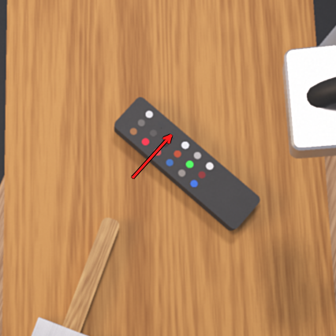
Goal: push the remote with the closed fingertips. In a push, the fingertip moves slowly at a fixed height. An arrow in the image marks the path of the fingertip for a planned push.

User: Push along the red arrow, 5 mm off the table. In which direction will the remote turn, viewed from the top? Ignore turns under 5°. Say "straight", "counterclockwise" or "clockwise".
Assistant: clockwise
